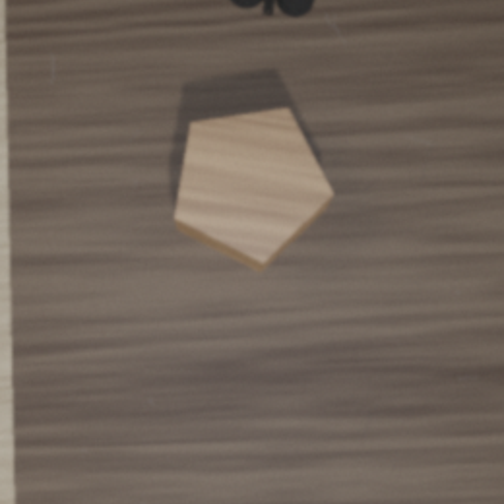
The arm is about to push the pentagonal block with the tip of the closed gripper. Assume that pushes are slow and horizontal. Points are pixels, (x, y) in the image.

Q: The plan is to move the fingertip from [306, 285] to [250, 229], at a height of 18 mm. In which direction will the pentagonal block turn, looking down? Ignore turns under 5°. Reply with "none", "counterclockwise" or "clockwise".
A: clockwise
